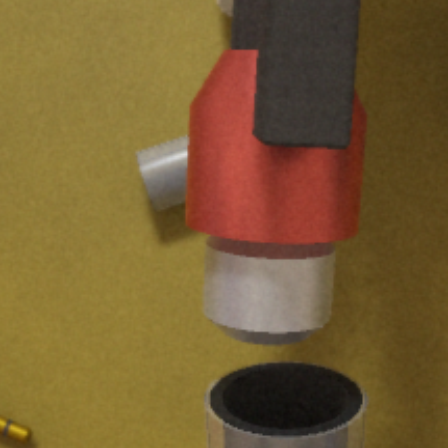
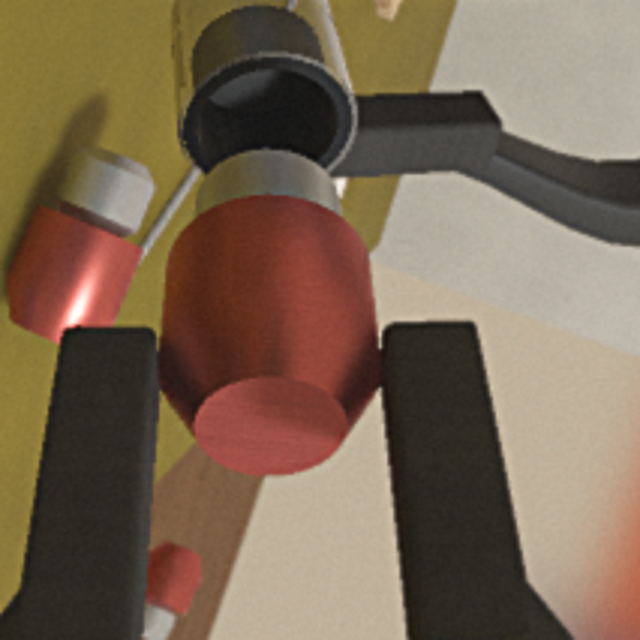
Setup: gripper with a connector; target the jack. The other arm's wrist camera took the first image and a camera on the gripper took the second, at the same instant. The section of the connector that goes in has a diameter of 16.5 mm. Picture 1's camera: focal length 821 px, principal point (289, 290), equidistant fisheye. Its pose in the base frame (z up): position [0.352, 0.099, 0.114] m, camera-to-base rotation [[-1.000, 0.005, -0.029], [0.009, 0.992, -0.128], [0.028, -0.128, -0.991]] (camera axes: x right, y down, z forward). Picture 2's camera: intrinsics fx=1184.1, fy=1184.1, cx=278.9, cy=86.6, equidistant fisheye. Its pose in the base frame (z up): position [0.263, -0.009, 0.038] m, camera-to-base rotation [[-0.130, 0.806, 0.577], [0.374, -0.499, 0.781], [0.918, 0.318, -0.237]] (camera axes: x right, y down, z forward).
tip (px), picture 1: (265, 330)
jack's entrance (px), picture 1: (285, 396)
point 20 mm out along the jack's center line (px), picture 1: (286, 255)
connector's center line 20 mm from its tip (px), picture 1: (274, 177)
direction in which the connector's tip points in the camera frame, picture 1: [-0.06, 0.96, 0.26]
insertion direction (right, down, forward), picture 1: [-0.01, 0.93, 0.37]
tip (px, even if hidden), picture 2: (267, 195)
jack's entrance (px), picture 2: (268, 127)
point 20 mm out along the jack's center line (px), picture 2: (288, 241)
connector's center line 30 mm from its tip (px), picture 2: (270, 385)
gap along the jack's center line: 9 mm
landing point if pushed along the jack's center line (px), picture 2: (259, 143)
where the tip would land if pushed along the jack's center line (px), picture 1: (266, 393)

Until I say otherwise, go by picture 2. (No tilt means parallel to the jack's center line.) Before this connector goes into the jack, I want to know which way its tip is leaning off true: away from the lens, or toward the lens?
Away from the lens

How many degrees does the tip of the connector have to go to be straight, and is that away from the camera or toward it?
5°, toward the camera

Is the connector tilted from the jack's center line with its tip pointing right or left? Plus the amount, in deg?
right, 5 deg

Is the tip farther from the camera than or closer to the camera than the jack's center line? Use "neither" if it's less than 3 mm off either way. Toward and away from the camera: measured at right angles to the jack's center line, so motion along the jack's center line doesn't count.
neither

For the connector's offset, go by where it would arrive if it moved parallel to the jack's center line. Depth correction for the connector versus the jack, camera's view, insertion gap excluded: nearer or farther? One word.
nearer

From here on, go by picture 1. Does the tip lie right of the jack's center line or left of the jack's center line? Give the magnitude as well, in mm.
left, 3 mm

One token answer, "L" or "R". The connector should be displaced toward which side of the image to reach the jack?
R
